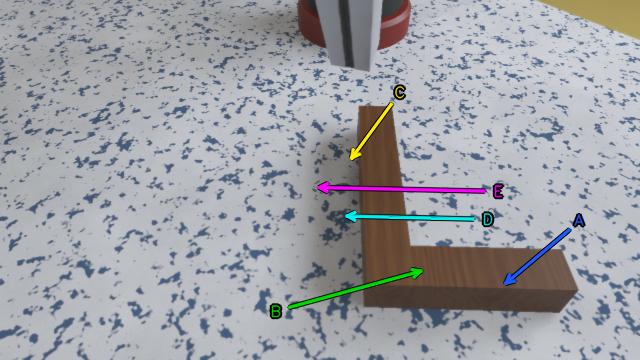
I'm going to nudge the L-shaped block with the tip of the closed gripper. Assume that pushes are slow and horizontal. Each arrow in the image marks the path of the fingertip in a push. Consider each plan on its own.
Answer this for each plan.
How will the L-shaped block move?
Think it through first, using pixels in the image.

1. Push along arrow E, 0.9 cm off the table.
Center of mass: [412, 219]
Path: [484, 191] to [319, 187]
Looking along the push, its line passes 1.9 cm right of the center of mass.
Pushing on the right turns it counterclockwise.
Answer: It slides, and turns counterclockwise by about 25° (seen from above).

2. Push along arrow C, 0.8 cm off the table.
Center of mass: [412, 219]
Path: [391, 103] to [351, 158]
Looking along the push, its line passes 4.4 cm right of the center of mass.
Pushing on the right turns it counterclockwise.
Answer: It slides, and turns counterclockwise by about 20° (seen from above).
